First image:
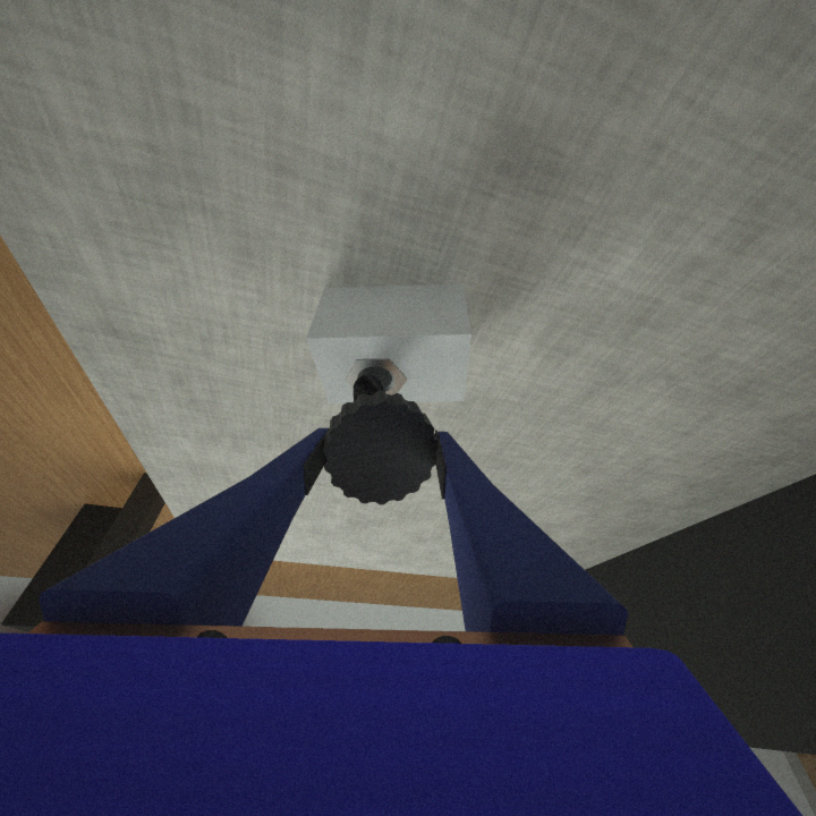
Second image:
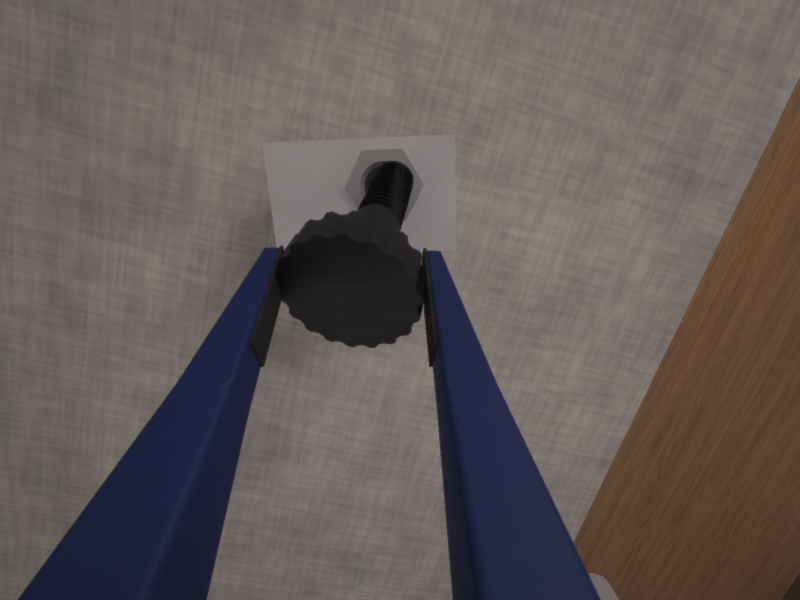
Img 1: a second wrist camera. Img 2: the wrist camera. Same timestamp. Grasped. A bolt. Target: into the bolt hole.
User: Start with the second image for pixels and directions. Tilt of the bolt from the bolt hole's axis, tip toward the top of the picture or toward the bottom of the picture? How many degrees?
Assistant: 28° up

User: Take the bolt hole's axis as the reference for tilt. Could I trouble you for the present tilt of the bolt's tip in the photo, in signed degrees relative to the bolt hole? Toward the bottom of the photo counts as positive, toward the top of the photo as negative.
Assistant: -28°

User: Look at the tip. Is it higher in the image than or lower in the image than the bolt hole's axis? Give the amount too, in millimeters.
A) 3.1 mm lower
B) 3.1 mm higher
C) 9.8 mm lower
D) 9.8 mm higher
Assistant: B

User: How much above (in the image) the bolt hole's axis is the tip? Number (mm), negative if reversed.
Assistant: 3.1

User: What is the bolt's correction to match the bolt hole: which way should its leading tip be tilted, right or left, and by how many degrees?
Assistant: Left, 11 degrees

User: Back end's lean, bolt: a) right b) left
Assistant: b
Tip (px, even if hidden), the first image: (367, 388)
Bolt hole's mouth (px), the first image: (376, 380)
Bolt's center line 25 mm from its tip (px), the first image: (370, 401)
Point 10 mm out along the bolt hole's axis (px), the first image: (374, 391)
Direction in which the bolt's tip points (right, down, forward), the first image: [-0.19, -0.33, 0.92]
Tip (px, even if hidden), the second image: (395, 179)
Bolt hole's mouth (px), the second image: (384, 186)
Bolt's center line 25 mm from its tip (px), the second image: (385, 202)
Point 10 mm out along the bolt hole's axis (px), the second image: (384, 185)
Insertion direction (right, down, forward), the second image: [-0.05, -0.25, 0.97]
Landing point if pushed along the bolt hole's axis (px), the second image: (394, 180)
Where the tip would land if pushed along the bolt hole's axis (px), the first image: (368, 383)

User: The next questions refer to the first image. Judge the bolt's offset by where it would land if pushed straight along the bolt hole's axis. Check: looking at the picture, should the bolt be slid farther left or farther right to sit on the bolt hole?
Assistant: Farther right

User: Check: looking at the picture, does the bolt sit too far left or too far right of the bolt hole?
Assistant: Too far left
